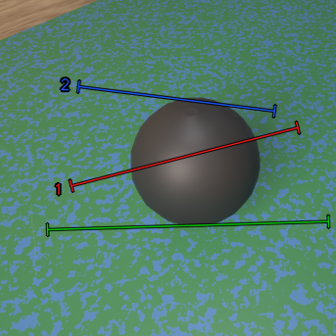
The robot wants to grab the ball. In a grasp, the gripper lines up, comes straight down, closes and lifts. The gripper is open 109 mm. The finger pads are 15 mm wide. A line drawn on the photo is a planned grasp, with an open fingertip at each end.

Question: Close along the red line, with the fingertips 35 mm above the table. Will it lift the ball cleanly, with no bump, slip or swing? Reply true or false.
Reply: true
